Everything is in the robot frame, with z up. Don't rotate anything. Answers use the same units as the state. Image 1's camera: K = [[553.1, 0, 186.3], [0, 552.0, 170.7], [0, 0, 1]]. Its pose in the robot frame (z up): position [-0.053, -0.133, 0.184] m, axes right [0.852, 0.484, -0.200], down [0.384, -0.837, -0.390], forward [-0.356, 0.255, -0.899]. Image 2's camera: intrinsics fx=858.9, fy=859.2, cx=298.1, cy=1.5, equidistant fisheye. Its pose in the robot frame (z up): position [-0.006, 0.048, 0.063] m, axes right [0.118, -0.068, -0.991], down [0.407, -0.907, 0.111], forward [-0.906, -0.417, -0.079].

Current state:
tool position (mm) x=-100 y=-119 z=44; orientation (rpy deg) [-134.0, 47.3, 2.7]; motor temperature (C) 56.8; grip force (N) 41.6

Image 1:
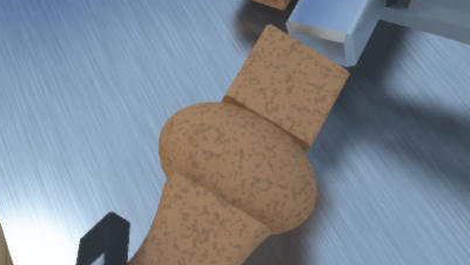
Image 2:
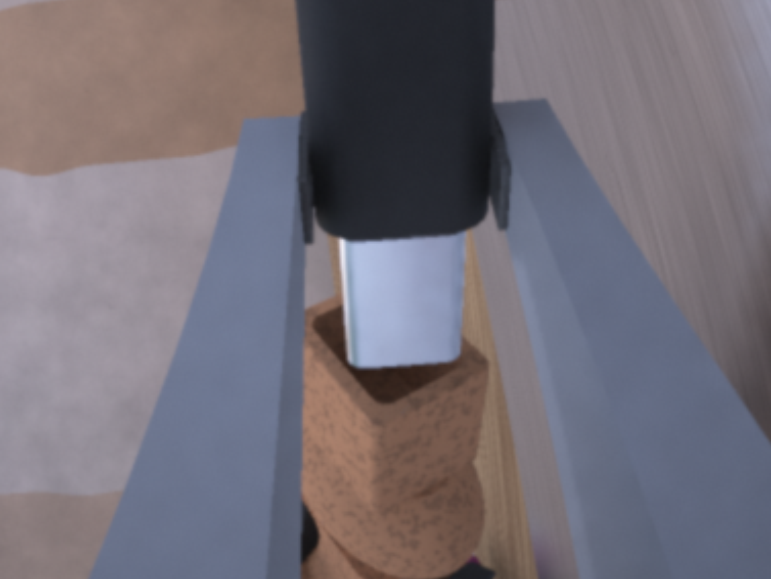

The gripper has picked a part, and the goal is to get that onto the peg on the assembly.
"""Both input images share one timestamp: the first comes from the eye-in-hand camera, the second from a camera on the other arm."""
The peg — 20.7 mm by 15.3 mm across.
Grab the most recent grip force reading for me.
41.6 N

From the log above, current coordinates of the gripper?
x=-100 y=-119 z=44

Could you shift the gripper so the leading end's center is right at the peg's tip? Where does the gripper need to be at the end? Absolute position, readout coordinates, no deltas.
x=-97 y=-111 z=42

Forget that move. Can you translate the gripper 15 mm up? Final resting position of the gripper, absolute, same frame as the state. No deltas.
x=-100 y=-119 z=59
